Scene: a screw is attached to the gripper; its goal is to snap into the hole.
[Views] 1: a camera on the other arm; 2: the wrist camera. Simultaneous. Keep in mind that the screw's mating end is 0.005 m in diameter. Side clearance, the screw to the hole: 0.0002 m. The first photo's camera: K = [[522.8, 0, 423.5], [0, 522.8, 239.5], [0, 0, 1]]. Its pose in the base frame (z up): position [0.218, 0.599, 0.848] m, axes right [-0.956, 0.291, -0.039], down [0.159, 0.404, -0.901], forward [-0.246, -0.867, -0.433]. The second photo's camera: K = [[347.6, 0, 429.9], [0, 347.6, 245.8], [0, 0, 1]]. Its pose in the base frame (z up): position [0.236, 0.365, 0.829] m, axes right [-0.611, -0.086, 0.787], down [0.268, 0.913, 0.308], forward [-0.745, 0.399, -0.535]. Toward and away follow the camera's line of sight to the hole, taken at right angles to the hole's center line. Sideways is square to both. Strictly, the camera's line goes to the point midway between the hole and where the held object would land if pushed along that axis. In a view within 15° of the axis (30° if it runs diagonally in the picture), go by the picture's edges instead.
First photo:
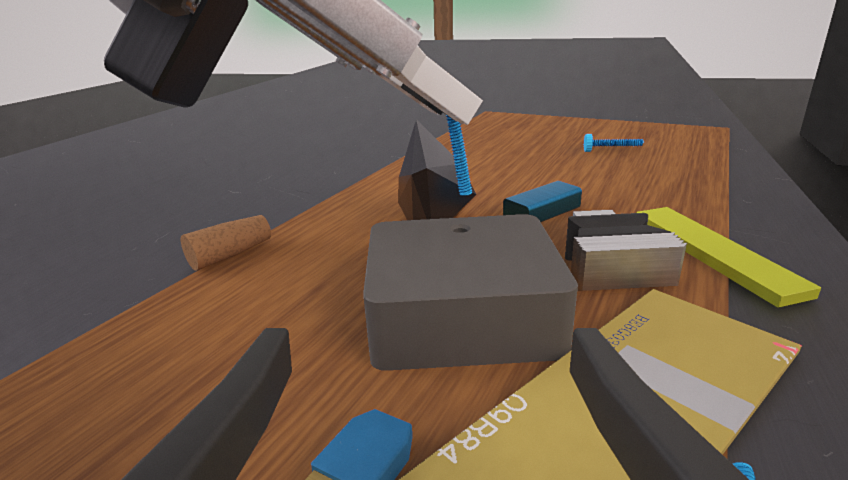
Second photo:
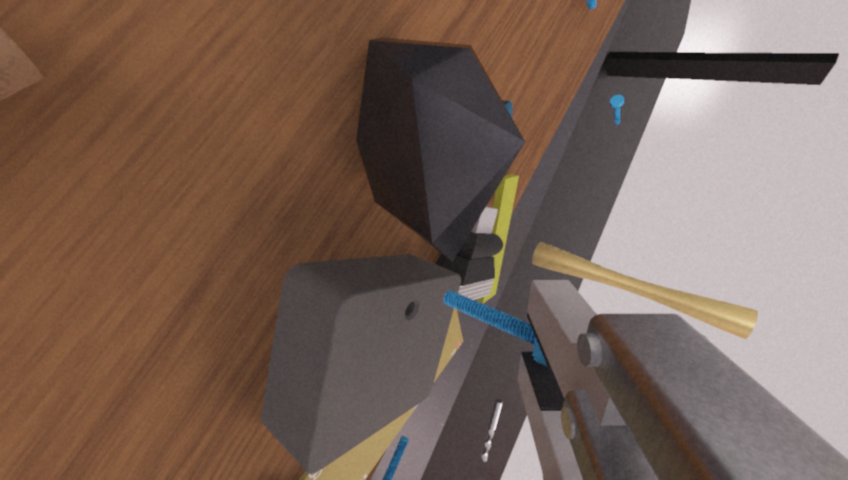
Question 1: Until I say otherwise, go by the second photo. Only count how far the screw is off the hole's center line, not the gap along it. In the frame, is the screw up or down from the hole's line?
It's up from the line in the frame.

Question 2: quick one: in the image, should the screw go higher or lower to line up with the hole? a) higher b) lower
b

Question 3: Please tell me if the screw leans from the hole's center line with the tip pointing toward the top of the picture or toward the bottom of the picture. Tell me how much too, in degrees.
Down, 0.9 degrees

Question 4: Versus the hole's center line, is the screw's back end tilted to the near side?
Yes

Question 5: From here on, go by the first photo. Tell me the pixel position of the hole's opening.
(460, 228)

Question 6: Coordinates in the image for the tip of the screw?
(466, 193)

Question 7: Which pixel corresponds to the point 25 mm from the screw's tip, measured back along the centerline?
(454, 128)

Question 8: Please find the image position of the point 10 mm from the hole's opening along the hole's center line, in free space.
(459, 203)

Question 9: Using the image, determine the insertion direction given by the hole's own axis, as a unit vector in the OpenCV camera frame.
[0.04, 0.90, 0.43]

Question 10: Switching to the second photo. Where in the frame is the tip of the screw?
(448, 297)

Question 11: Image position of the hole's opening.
(412, 310)

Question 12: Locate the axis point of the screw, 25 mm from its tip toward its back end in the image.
(514, 326)

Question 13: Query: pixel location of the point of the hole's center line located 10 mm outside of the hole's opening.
(435, 322)

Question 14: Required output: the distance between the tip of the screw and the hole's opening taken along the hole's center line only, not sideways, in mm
10 mm

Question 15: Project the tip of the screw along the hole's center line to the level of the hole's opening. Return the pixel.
(423, 285)

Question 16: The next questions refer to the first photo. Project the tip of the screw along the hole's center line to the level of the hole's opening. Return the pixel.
(466, 218)
